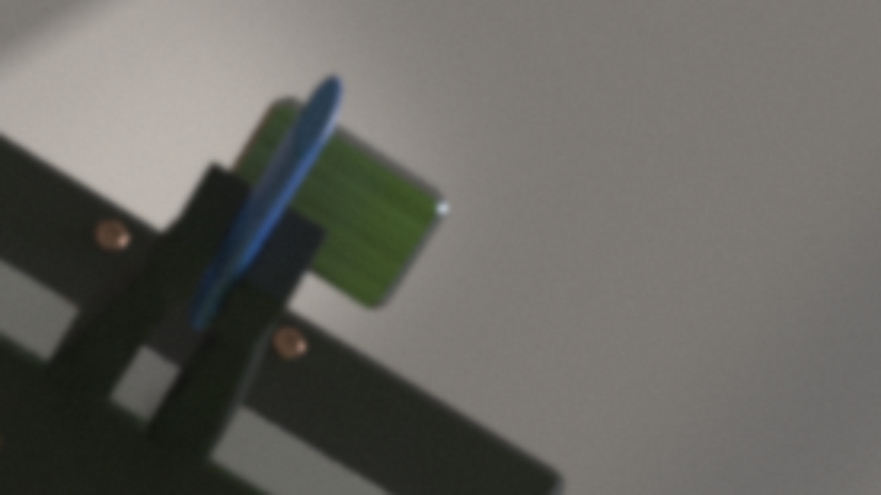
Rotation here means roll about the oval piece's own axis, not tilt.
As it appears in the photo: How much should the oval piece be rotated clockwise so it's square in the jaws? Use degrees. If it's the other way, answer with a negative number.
+5.7
